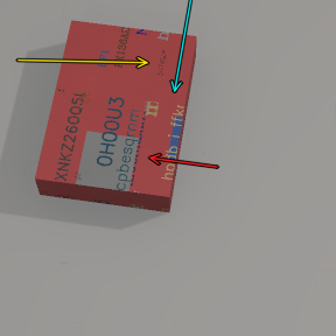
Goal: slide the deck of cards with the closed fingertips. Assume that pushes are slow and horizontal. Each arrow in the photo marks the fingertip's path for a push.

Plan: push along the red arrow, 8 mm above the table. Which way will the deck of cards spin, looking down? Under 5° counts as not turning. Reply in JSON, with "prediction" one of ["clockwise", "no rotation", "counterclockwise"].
{"prediction": "clockwise"}
